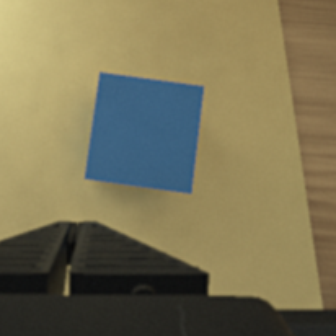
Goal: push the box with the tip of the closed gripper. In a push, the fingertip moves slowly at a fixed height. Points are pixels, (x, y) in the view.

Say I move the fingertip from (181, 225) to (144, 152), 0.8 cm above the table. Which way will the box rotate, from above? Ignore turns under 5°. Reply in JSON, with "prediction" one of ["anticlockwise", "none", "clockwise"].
{"prediction": "anticlockwise"}
